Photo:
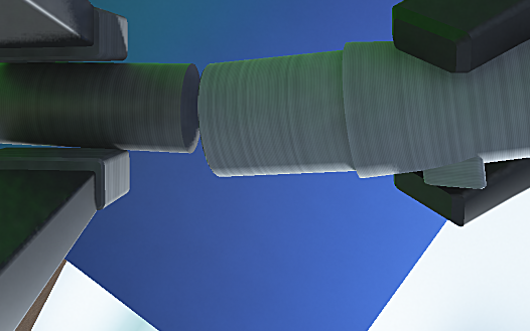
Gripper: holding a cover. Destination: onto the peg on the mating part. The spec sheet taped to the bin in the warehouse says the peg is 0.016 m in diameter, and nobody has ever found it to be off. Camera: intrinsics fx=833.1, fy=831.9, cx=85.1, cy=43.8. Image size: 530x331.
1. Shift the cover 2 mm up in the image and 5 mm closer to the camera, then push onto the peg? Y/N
No. Tilt the cover's tail end 6° down in the image and 4° farther from the camera, pivoting on its leading end. Then make that move, and guide it straight on.
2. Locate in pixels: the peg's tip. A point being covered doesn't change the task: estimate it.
(192, 108)
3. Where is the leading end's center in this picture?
(214, 119)
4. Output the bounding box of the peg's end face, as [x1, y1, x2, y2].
[180, 63, 202, 153]
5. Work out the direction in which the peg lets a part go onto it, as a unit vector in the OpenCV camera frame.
[-0.93, 0.00, 0.36]
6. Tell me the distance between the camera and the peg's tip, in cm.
15.0 cm
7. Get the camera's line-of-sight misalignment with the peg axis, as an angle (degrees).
76
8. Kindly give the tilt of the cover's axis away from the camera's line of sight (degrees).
73
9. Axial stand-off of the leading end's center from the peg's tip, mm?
3 mm
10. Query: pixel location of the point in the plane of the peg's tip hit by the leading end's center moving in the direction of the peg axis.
(198, 119)
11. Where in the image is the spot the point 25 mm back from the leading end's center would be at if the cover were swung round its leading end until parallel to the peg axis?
(359, 124)
